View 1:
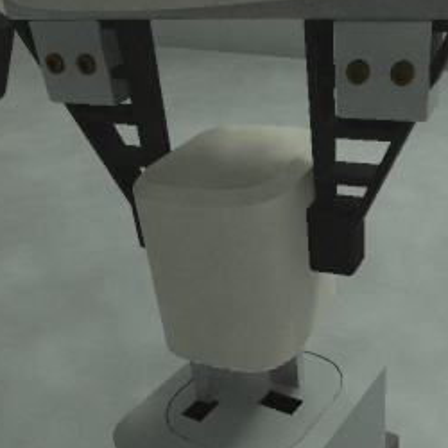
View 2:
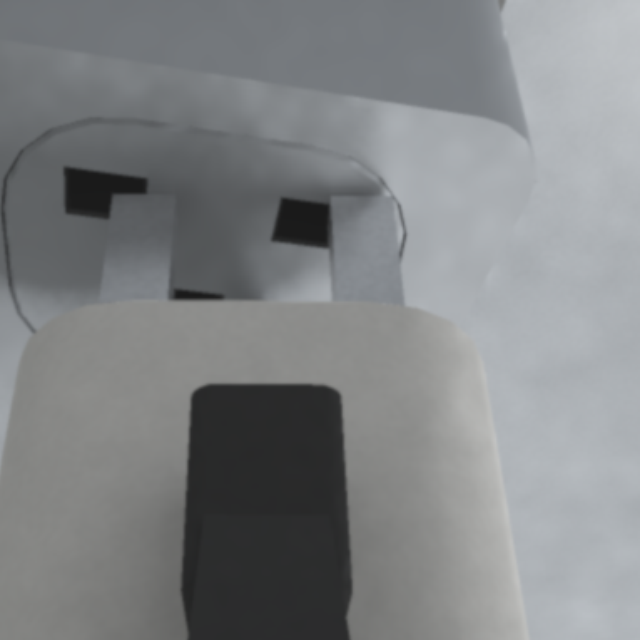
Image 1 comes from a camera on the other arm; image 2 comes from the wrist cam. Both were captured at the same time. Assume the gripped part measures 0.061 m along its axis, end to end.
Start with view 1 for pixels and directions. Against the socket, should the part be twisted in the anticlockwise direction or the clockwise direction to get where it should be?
clockwise
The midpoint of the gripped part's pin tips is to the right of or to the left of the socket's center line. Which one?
right
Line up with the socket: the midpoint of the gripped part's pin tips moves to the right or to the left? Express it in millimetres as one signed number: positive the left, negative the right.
1.9
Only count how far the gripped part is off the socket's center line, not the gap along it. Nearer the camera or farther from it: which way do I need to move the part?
Nearer the camera.
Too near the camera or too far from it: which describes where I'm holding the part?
Too far from it.
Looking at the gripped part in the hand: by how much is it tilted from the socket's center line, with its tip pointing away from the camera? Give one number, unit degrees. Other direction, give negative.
0
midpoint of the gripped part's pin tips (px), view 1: (261,377)
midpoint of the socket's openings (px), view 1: (256,393)
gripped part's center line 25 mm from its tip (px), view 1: (251,296)
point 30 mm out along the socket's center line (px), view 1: (243,294)
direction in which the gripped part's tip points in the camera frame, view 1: [0.06, 0.83, 0.55]
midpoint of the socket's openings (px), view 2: (201,276)
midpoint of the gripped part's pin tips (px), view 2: (253,274)
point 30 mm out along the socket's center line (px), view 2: (190,503)
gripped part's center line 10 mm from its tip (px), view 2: (252,343)
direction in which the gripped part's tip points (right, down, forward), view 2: [0.00, -0.86, 0.51]
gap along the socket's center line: 0.8 mm
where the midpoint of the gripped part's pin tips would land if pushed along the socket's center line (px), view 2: (253,270)
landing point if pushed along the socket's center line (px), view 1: (261,379)
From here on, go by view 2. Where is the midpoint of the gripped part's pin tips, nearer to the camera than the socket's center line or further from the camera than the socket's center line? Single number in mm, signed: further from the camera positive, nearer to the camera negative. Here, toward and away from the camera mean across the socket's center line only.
-1.3
